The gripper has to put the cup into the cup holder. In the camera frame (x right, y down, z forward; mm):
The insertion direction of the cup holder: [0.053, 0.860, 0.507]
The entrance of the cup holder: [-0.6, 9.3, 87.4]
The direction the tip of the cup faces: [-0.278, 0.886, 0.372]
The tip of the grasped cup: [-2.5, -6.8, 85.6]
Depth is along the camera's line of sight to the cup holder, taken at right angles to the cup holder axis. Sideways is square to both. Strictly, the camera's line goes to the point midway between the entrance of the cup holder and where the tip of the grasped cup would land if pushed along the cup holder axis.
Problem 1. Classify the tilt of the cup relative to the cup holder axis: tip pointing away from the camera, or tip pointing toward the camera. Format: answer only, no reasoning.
toward
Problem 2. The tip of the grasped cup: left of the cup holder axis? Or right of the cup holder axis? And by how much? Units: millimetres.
left, 0.7 mm
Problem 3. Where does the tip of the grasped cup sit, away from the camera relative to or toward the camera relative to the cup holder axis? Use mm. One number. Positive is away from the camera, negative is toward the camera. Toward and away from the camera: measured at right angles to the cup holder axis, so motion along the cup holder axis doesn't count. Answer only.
6.7
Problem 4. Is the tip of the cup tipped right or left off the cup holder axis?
left
